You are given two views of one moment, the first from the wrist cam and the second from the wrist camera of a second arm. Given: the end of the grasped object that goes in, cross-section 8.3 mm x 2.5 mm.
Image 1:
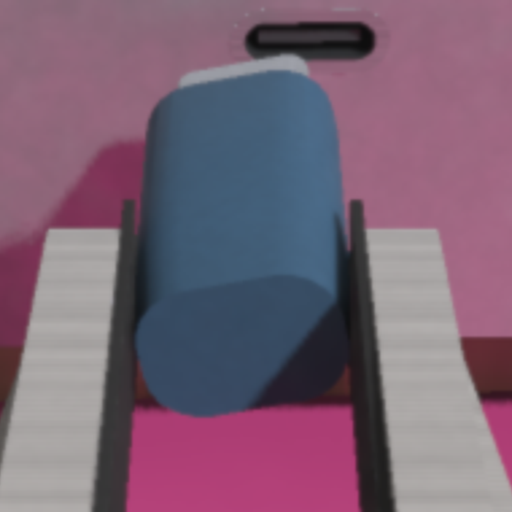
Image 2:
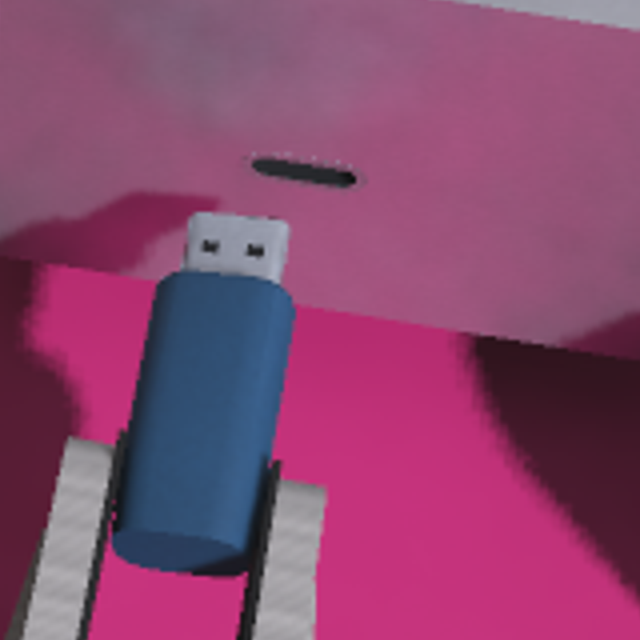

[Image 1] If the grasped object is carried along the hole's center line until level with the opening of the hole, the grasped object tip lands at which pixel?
[239, 39]
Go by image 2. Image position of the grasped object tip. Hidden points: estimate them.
[240, 221]
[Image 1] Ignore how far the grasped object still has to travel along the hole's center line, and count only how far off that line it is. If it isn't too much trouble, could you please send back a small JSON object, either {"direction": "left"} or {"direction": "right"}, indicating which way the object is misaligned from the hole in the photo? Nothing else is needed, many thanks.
{"direction": "left"}
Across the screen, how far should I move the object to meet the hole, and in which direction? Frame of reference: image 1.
4.5 mm to the right
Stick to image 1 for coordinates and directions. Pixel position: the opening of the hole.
[310, 41]
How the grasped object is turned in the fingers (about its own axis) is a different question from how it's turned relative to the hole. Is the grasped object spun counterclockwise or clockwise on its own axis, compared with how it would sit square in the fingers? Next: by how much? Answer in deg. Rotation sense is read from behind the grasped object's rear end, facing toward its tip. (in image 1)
Counterclockwise, 11 deg
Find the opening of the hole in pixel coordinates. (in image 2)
[304, 172]
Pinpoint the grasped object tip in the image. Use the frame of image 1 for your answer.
[242, 79]
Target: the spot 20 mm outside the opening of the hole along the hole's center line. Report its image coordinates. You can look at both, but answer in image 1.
[331, 195]
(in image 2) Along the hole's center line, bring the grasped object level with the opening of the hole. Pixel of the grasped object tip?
[249, 162]
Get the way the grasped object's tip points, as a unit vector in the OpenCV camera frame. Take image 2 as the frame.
[0.20, -0.87, 0.45]
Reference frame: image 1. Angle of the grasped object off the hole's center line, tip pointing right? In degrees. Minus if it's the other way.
2
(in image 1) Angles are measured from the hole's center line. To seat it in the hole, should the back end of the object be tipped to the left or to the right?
right
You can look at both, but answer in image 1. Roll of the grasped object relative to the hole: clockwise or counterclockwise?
Counterclockwise
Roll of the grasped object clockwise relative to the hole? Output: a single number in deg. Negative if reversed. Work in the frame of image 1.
-11
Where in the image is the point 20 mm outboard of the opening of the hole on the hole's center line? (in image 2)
[275, 388]
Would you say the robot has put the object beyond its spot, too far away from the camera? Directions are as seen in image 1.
No
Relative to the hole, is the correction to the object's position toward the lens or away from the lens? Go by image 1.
Away from the lens
